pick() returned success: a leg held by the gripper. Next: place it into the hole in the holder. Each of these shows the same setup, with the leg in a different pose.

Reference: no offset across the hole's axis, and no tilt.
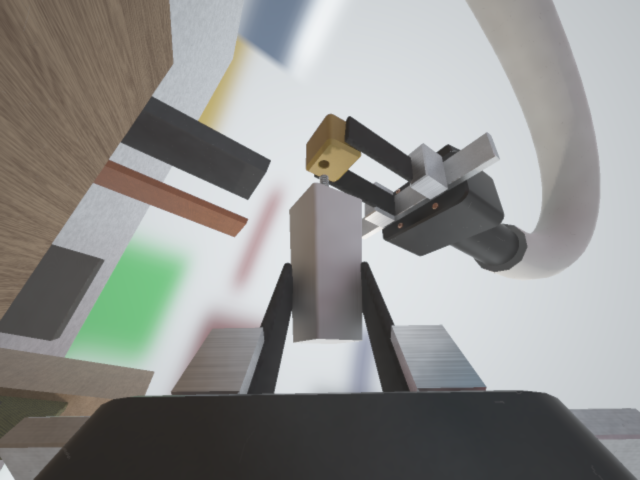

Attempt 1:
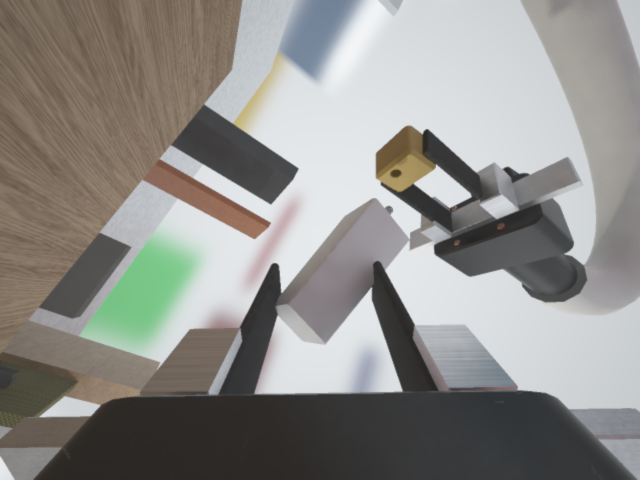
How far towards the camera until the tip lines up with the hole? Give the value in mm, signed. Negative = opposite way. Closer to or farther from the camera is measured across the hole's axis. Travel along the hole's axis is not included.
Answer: 11.0

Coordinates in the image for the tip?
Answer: (389, 209)

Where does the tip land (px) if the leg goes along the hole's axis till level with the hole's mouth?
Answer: (389, 185)

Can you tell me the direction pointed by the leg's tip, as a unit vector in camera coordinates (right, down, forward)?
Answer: [0.58, -0.60, 0.55]

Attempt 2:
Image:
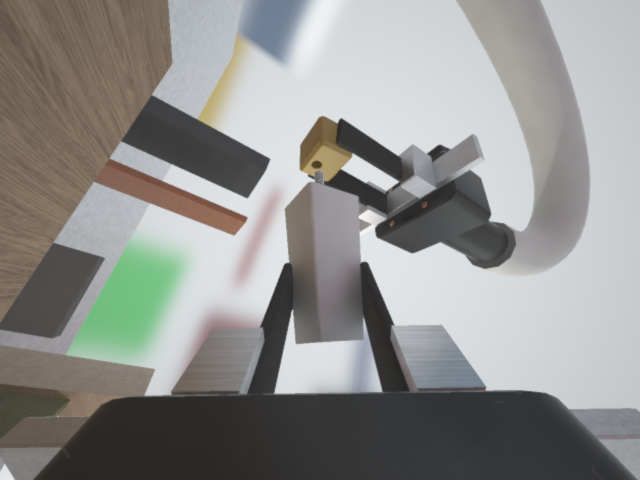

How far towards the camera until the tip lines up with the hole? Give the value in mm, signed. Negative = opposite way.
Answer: -9.5

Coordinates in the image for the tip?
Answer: (318, 173)

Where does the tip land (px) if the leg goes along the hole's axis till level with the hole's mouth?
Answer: (318, 154)

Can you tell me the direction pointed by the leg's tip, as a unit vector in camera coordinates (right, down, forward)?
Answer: [-0.06, -0.92, 0.39]

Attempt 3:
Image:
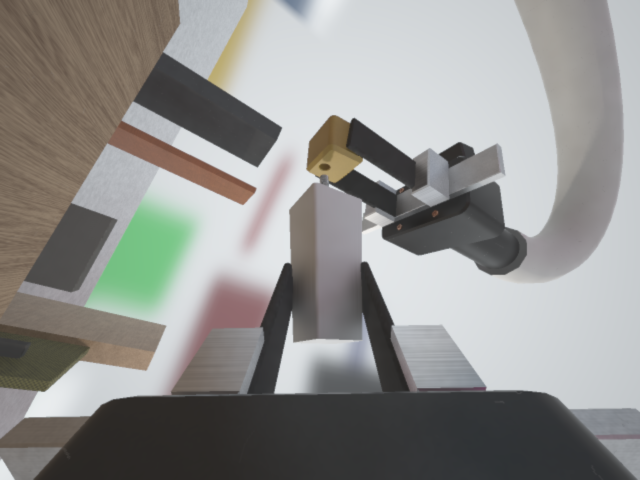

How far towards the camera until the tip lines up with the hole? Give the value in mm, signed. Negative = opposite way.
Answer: -0.1

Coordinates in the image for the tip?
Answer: (324, 177)

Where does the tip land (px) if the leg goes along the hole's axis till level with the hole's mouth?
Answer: (324, 167)

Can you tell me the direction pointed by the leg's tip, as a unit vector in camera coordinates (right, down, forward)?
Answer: [-0.01, -0.90, 0.44]

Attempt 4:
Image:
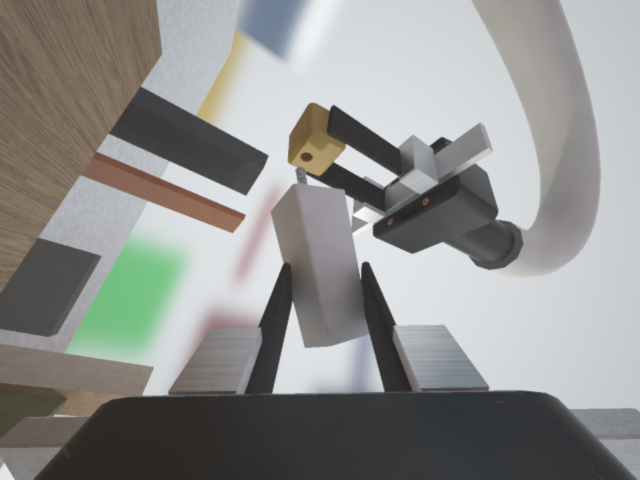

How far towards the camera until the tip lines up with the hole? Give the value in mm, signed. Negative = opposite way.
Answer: -0.5

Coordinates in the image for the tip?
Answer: (299, 169)

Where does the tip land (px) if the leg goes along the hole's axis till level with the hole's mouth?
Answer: (300, 156)

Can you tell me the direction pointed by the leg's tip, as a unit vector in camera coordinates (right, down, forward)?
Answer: [-0.21, -0.93, 0.30]

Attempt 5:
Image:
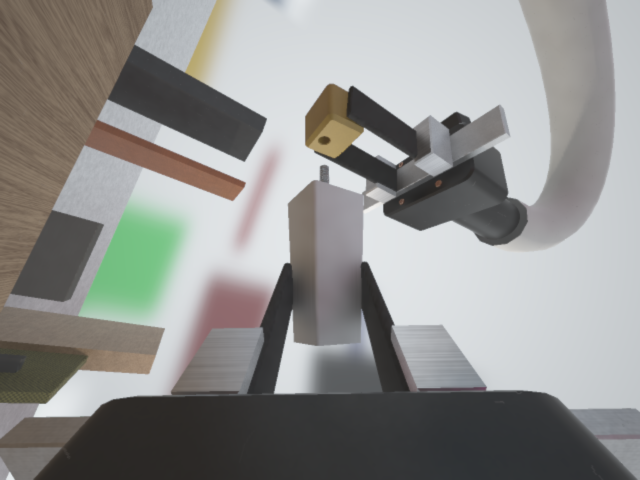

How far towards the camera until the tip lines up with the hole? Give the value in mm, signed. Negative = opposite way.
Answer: -0.1

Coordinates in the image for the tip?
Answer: (324, 167)

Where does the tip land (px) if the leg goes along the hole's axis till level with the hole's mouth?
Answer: (323, 140)

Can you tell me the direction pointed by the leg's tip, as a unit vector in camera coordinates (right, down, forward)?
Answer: [-0.01, -0.95, 0.31]

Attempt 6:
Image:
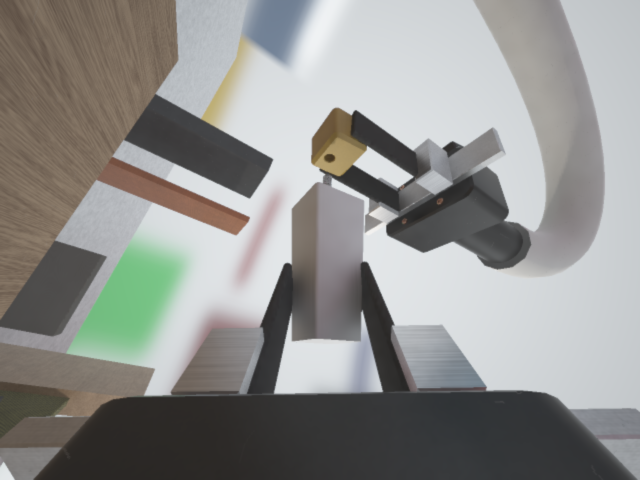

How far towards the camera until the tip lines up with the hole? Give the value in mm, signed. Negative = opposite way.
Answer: 1.1

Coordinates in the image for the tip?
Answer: (327, 177)

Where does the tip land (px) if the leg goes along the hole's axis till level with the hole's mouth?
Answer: (327, 159)

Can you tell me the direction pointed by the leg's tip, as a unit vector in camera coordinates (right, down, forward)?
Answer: [0.01, -0.90, 0.44]

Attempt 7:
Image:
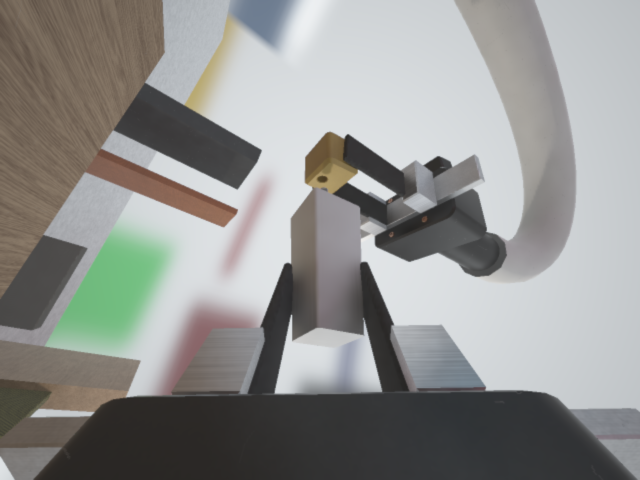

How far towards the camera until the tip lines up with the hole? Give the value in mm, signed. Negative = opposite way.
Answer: 1.0

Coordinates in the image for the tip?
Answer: (323, 190)

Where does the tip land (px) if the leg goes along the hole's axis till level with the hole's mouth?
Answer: (323, 180)

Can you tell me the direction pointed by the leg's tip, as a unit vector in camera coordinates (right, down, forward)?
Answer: [-0.02, -0.80, 0.60]
